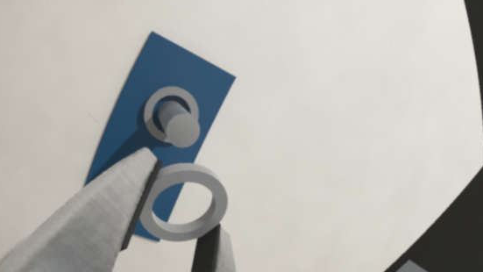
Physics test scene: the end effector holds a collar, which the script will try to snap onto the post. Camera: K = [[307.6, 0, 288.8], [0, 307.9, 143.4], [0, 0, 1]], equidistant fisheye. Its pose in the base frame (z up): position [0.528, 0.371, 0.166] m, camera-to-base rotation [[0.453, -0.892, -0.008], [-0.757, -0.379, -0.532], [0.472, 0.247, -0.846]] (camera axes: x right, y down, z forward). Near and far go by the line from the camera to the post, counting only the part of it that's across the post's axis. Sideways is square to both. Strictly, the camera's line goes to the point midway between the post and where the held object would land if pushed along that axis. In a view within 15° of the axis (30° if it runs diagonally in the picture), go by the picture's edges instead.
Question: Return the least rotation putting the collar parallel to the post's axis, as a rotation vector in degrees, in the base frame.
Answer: [-7, 13, 0]
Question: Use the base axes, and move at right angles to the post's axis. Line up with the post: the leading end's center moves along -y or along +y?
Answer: +y
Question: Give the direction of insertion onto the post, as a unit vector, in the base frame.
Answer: [0.00, 0.00, -1.00]
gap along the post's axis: 28.8 mm
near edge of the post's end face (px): [176, 115]
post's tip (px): [183, 130]
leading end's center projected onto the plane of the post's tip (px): [170, 171]
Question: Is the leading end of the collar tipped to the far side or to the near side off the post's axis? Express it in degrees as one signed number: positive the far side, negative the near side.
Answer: -13
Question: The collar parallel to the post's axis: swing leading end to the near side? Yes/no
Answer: no
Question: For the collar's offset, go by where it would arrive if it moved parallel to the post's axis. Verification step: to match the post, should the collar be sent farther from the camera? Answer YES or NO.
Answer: NO
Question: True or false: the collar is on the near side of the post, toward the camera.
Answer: False
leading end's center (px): [181, 200]
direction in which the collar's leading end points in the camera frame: [-0.45, -0.48, 0.76]
